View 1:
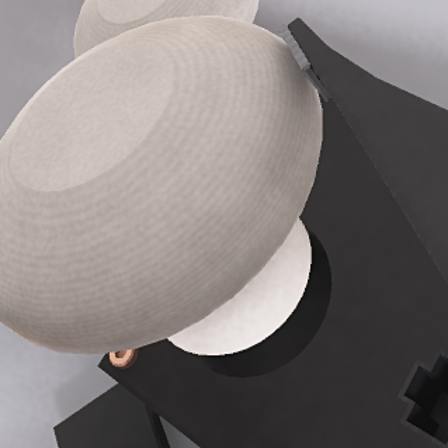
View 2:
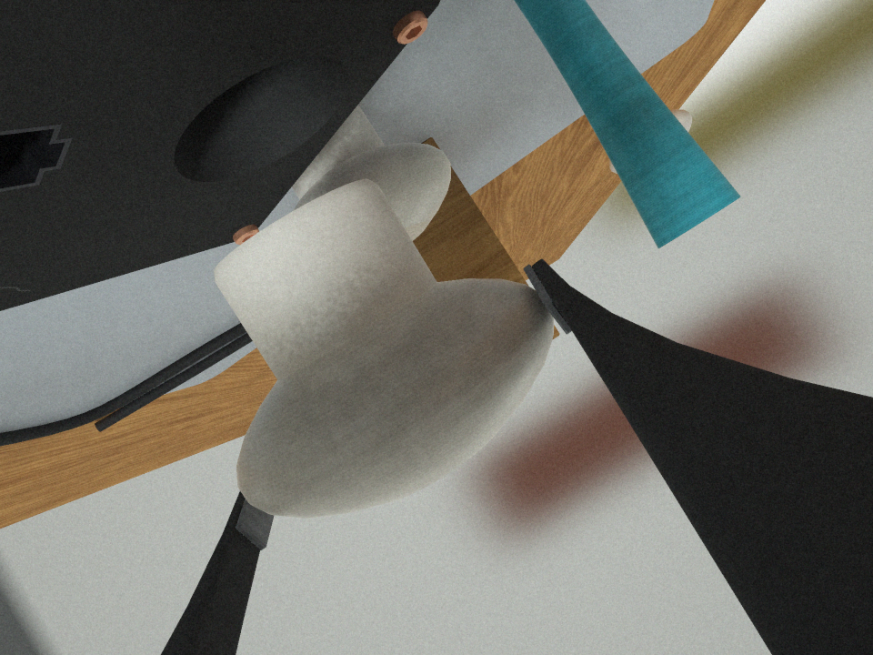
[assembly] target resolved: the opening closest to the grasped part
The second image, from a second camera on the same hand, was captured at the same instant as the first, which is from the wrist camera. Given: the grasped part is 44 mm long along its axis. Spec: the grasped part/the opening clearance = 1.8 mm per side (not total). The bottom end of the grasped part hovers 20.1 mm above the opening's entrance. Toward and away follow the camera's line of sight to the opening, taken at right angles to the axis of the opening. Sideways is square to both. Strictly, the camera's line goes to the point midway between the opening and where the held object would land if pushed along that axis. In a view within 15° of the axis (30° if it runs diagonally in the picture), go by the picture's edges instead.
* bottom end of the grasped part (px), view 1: (232, 275)
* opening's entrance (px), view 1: (250, 290)
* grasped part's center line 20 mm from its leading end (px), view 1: (175, 210)
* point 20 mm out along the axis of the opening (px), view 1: (202, 249)
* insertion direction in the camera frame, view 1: [0.49, 0.54, 0.69]
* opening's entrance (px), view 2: (265, 123)
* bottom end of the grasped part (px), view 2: (293, 226)
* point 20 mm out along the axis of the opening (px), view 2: (326, 219)
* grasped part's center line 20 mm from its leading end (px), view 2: (359, 331)
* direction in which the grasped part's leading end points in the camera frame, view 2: [-0.52, -0.85, -0.09]
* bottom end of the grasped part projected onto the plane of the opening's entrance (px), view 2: (229, 124)
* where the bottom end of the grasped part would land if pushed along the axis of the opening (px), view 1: (279, 315)
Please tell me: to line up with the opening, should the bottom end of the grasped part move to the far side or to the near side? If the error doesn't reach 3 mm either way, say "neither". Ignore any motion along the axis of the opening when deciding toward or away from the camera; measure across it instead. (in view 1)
far side
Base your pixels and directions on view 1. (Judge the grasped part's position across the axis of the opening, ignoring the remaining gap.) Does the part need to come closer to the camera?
No.
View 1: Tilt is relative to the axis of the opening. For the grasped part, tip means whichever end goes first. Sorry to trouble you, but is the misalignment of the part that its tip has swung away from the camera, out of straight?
No
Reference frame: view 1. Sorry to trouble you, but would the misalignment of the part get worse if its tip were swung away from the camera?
No
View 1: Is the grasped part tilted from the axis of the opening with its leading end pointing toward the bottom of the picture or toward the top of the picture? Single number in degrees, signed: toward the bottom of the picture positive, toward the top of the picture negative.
6
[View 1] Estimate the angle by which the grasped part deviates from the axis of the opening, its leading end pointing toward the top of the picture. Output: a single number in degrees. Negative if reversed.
-6
